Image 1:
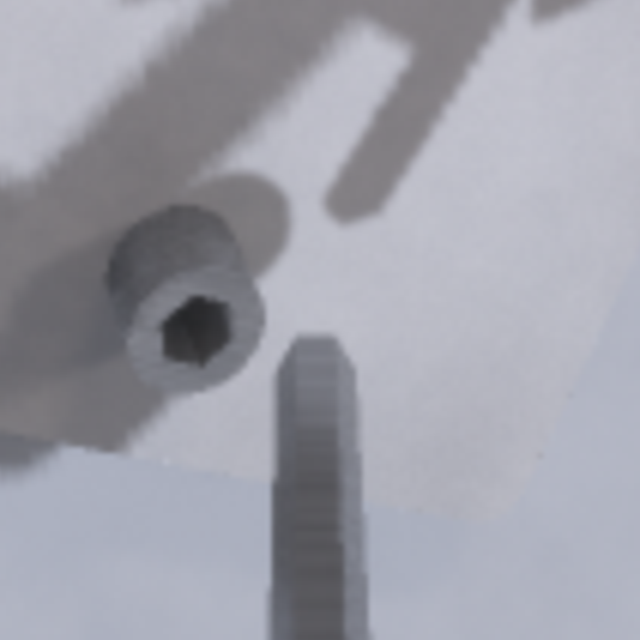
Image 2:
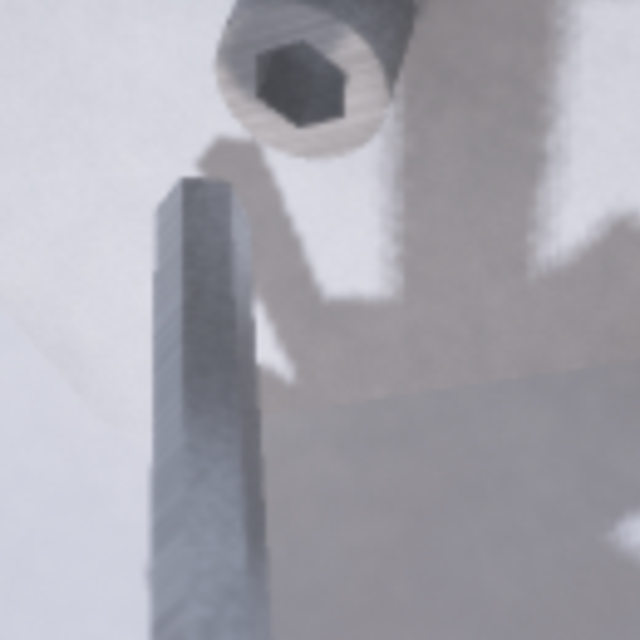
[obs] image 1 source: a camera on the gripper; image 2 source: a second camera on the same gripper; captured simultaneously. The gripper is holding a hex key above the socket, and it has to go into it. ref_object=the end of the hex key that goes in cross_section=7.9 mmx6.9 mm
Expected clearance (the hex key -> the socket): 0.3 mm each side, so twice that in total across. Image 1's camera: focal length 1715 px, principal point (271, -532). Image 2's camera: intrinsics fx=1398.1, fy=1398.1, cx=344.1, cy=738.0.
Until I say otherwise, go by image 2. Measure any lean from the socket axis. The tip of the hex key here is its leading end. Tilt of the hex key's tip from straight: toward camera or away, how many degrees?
Away, 15°

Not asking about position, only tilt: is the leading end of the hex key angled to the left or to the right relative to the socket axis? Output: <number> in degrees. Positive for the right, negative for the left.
-13

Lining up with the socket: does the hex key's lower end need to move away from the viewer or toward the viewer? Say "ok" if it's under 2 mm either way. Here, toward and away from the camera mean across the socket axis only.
toward

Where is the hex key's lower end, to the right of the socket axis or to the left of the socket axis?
left

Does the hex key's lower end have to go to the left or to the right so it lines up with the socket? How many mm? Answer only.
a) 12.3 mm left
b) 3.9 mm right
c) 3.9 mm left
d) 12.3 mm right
b
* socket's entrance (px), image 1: (197, 330)
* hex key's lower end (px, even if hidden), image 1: (316, 367)
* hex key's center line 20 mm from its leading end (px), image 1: (317, 501)
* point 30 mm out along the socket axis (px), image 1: (286, 561)
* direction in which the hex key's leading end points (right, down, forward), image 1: [0.02, -0.07, 1.00]
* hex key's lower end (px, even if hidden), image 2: (202, 212)
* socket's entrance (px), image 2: (300, 85)
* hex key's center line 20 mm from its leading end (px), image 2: (205, 368)
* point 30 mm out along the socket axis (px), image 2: (200, 364)
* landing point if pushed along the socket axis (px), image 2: (226, 148)
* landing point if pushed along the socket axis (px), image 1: (292, 316)

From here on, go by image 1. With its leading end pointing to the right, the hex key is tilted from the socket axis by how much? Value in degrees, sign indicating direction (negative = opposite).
14

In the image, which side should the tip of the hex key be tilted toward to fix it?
Left
